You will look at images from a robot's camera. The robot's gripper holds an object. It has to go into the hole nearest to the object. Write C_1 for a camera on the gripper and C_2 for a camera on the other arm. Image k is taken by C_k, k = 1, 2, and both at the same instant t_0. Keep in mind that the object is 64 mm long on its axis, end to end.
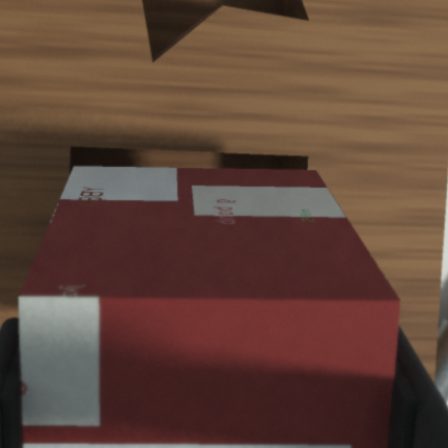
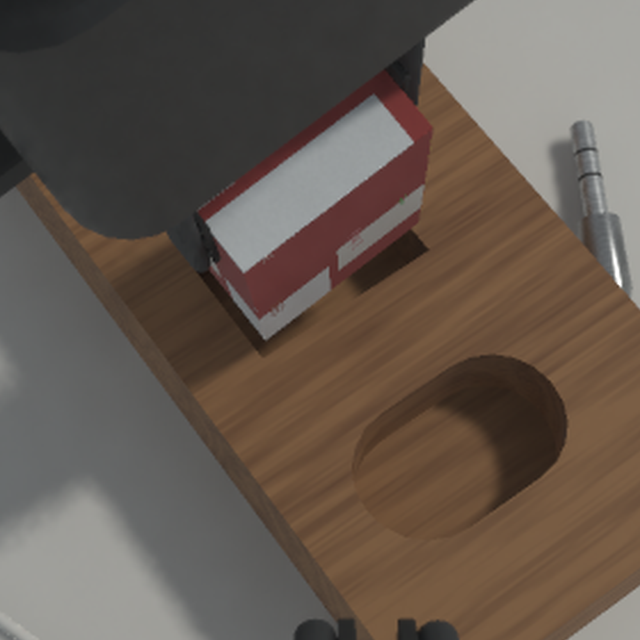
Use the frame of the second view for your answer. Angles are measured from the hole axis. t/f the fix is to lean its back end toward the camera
false
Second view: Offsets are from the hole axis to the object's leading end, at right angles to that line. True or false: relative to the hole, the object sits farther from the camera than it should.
False
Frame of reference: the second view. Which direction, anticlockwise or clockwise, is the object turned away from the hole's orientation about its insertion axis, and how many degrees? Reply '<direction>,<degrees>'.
anticlockwise,2.4
